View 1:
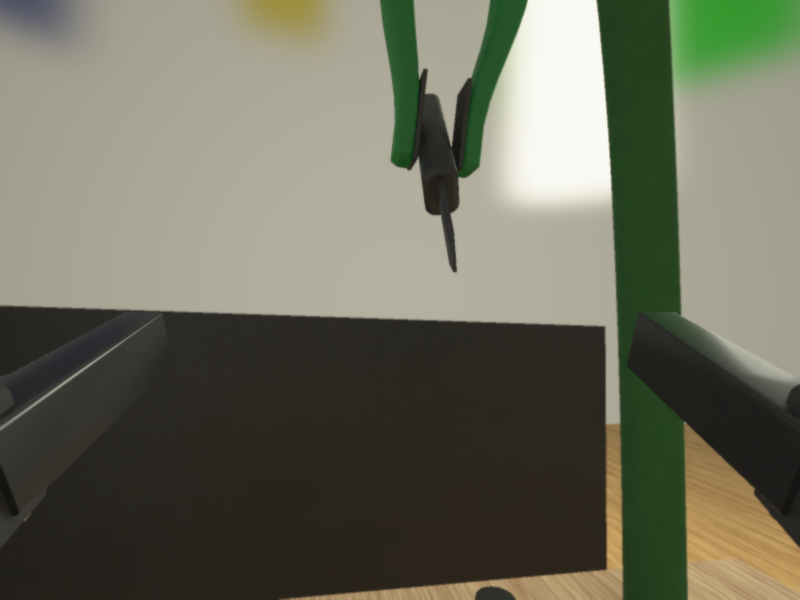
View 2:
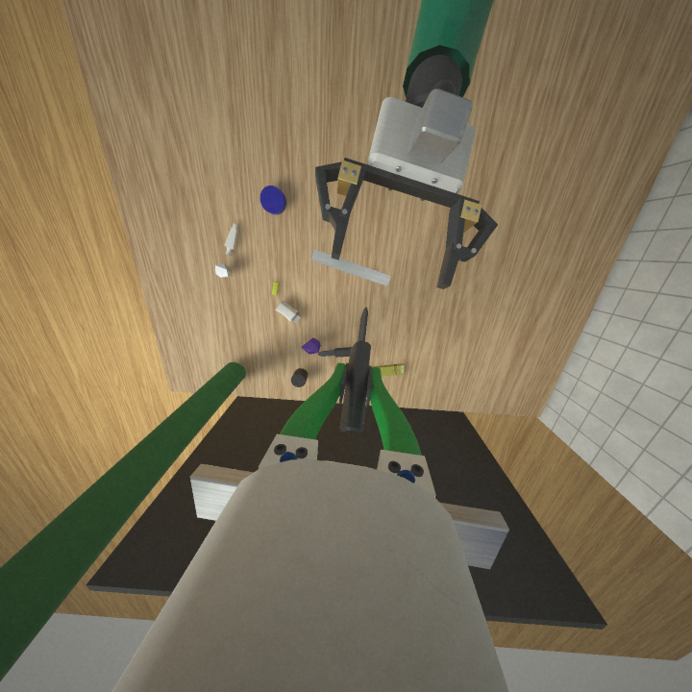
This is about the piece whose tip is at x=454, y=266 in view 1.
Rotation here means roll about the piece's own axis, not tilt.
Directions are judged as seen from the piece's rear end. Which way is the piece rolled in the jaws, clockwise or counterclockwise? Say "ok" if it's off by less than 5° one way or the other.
Clockwise
